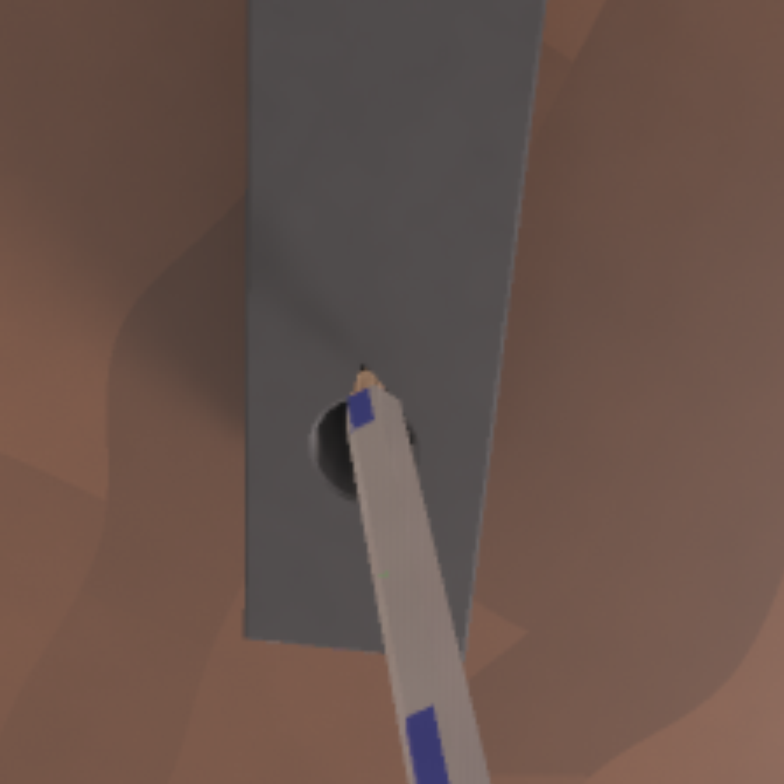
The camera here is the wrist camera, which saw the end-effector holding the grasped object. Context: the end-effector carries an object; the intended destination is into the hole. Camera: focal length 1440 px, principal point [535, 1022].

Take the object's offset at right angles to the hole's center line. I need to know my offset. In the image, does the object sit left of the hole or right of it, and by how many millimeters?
Left of it, 1.4 mm
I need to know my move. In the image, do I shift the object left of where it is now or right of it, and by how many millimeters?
Right of it, 1.4 mm
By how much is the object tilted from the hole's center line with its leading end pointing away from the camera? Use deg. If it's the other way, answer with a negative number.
-1
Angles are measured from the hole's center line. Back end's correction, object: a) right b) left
b
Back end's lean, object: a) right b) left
a
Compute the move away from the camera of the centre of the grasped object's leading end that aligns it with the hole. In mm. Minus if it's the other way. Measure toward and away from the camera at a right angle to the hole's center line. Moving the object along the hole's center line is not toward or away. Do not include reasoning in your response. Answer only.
11.4
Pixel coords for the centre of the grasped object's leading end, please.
[363, 367]
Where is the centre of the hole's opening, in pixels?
[364, 451]
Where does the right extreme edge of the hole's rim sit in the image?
[413, 459]
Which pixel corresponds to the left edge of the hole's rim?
[314, 442]
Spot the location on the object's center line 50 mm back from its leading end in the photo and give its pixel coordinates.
[401, 553]
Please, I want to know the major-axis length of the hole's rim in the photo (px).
103 px
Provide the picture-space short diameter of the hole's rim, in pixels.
96 px
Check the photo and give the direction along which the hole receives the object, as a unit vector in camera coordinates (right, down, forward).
[-0.04, -0.70, 0.71]
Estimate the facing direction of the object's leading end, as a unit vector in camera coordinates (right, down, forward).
[-0.17, -0.72, 0.67]
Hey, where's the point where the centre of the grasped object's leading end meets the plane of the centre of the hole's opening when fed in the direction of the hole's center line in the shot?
[363, 366]
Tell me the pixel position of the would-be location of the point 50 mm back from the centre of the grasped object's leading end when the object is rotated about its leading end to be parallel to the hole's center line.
[343, 538]
